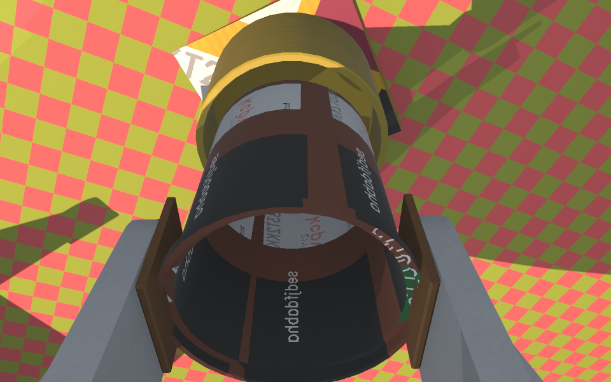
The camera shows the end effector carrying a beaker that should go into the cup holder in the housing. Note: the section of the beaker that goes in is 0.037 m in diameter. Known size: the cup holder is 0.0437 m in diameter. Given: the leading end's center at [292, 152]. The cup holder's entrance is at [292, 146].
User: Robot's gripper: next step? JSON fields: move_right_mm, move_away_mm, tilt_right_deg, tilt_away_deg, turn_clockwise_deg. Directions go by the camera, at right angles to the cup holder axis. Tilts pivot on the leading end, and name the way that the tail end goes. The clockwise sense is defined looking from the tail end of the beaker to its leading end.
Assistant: {"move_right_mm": 0.0, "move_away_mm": 0.0, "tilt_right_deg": 0, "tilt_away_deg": 0, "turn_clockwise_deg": 0}
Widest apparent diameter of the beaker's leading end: 154 px
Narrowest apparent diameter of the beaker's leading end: 131 px
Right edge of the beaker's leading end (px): [368, 153]
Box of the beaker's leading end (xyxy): [215, 80, 368, 211]
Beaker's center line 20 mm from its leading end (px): [291, 203]
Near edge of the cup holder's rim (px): [293, 61]
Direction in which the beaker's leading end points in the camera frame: [-0.02, -0.59, 0.80]
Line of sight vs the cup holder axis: 31.1 degrees
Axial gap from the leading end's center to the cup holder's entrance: 3 mm
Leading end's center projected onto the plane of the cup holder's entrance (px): [292, 146]
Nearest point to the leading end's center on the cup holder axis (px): [292, 152]
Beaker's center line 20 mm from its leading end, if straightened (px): [291, 203]
